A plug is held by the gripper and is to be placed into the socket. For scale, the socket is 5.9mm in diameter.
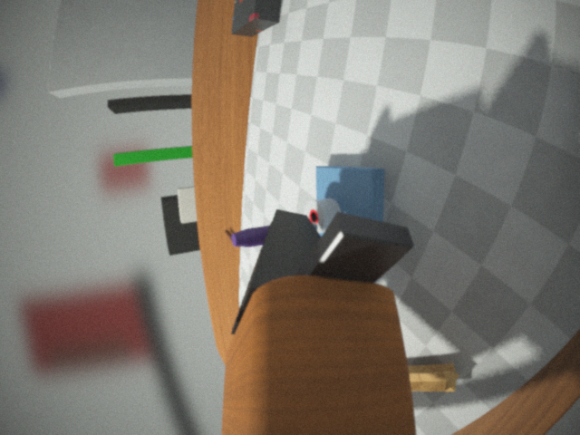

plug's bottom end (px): (315, 227)
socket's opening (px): (313, 217)
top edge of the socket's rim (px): (312, 211)
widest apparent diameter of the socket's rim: 11 px
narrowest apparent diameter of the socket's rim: 6 px
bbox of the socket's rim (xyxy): [310, 211, 316, 222]
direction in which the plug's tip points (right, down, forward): [0.85, -0.11, 0.51]
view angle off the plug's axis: 54 deg
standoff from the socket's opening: 2 mm
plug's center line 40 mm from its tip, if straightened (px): (243, 240)
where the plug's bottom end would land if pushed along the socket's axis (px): (319, 226)
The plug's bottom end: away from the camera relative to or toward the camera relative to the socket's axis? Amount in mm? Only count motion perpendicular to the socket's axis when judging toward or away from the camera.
toward, 4 mm
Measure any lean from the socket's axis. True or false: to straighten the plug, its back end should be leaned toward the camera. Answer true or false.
false
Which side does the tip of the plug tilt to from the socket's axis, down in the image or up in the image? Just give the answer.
down
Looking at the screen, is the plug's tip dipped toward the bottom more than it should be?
Yes
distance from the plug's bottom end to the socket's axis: 7 mm
